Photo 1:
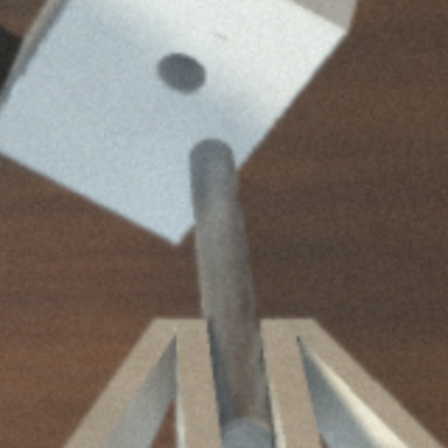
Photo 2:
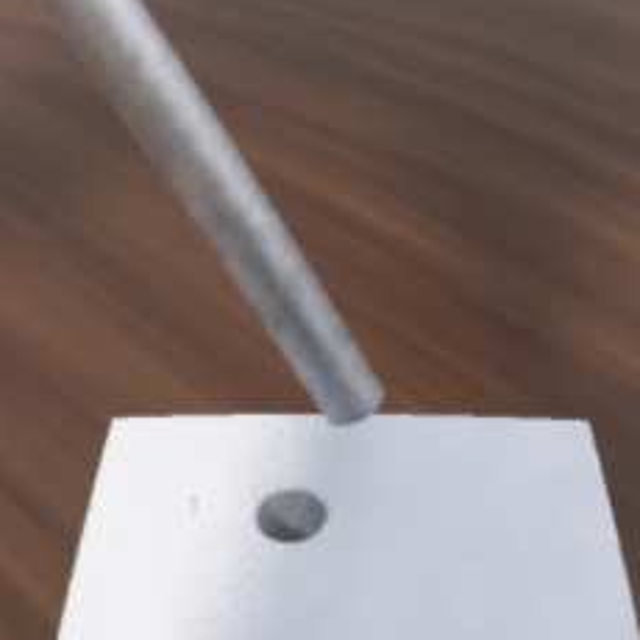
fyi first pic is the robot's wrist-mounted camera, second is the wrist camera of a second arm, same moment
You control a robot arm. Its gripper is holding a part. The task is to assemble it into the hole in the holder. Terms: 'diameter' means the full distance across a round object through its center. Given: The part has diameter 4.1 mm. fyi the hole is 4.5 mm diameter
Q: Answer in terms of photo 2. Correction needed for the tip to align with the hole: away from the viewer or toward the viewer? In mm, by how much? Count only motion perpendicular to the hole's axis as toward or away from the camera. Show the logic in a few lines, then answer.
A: Photo 2: tip at [356, 406], hole at [290, 513]
Photo 1: tip at [211, 158], hole at [181, 74]
Let g be the gap along the axis, d the offset away from photo 2's camera, and s the offset to the right in photo 2
s ≈ 4.4 mm
In photo 2 it looks 6.6 mm out along the axis: 0.68 g + 0.74 d - 0.04 s = 6.6
In photo 1 it looks 5.1 mm across the axis (right is positive): 0.99 d - 0.16 s = 5.1
Solving: g = 3.6 mm, d = 5.9 mm
So: Toward, 5.9 mm
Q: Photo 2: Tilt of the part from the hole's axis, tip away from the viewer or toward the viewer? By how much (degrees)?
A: Toward, 5 degrees
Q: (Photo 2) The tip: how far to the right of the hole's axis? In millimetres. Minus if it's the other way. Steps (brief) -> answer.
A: Tip at [356, 406], hole at [290, 513]
Gap along the axis ≈ 3.6 mm
Pushed straight in, it lands at [356, 447]
Its miss has a component of 67.1 px to the right
Scale that way ≈ 15.41 px/mm
Offset = 67.1 / 15.41 = 4.4 mm
So: 4.4
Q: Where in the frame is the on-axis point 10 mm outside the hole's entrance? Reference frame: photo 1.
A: [153, 150]
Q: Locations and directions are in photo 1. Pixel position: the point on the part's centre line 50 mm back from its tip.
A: [245, 441]
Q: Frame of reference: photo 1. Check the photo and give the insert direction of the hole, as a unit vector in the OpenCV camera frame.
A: [0.26, -0.72, 0.64]
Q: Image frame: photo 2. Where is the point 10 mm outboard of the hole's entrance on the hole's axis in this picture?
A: [282, 390]
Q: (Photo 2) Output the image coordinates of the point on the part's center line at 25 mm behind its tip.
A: [140, 74]
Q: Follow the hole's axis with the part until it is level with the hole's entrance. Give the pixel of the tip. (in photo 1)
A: [219, 131]
